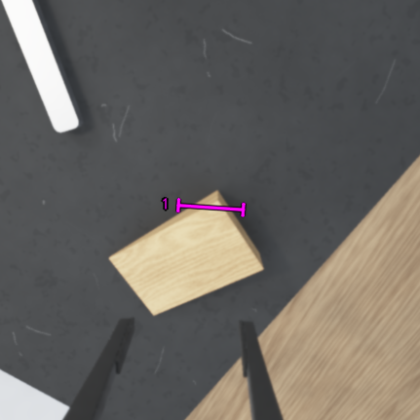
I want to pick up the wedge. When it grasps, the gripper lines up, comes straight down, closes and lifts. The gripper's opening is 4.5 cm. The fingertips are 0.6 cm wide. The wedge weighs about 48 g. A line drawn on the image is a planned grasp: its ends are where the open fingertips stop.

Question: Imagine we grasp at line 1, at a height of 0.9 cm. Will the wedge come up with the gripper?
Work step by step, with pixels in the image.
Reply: Open fingertips: [178, 205] and [243, 209]
Way in: clear.
The fingers overlap it by 1.7 cm from their tips.
They meet a corner or a slope.
That's too steep for friction to hold.
Answer: No.
